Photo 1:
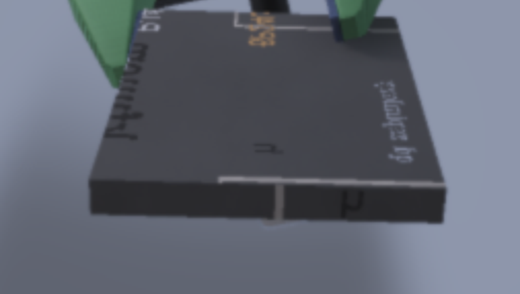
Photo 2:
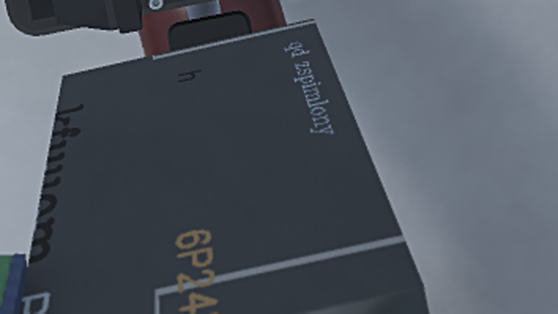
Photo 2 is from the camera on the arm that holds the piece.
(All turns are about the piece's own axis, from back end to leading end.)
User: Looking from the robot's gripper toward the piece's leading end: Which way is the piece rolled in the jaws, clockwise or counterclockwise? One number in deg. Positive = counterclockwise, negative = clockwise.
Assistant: 14
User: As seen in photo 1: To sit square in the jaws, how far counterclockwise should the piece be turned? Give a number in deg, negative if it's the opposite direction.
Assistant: 14
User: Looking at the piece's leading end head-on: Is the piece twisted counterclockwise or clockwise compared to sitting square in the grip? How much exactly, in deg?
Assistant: clockwise, 14°
